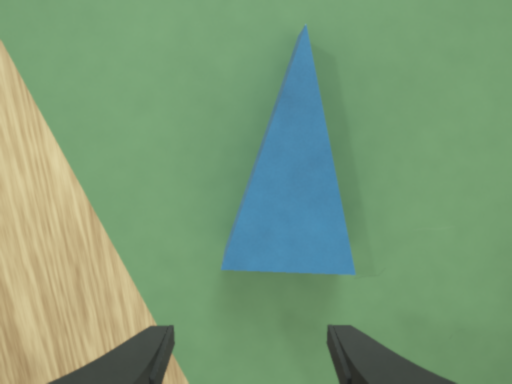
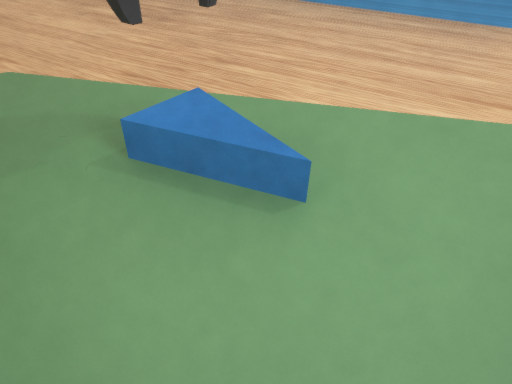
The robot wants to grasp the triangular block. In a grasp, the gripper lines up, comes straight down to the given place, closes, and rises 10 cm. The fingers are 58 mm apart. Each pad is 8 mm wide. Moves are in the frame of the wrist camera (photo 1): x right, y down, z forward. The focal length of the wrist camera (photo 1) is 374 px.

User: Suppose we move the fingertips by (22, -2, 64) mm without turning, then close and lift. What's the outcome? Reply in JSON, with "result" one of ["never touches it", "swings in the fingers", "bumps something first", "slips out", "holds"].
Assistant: {"result": "never touches it"}

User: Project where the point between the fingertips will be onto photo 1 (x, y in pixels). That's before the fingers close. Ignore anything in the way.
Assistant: (292, 286)
